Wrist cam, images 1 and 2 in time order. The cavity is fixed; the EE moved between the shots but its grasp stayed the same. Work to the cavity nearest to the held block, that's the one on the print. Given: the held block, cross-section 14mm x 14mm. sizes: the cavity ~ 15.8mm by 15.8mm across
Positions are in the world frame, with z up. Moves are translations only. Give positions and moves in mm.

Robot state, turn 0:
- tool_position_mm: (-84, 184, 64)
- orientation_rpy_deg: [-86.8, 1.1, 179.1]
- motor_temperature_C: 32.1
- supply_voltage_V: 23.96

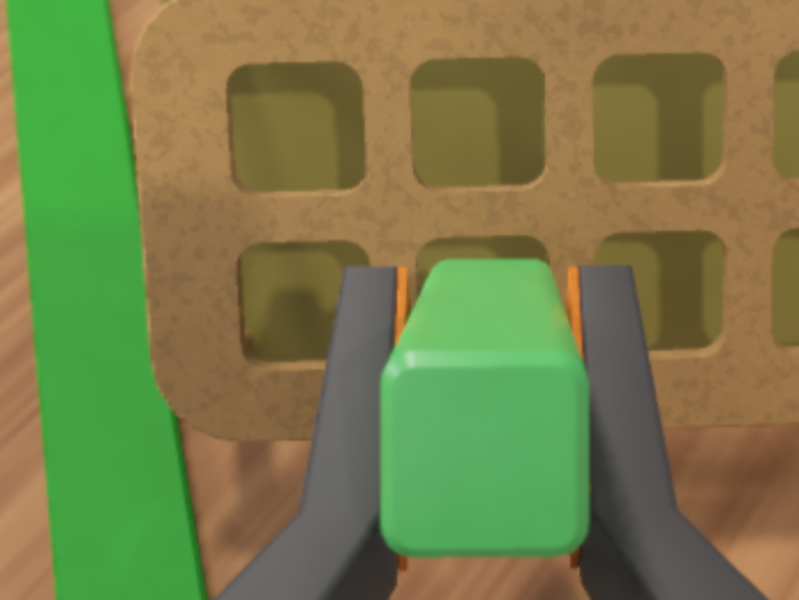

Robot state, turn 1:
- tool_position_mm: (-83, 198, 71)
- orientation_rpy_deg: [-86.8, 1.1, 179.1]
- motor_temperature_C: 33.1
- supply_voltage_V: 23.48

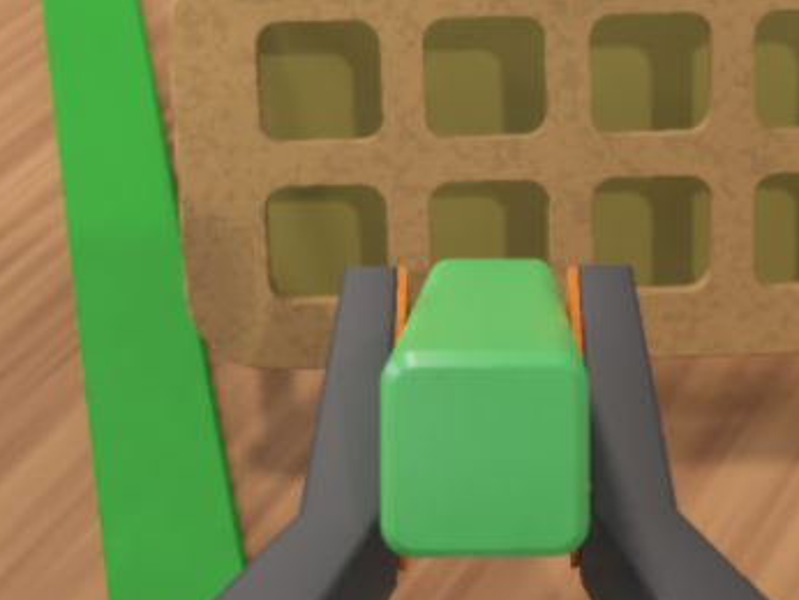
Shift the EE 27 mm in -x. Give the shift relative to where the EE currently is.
(-27, 0, 0)
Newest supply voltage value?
23.48 V
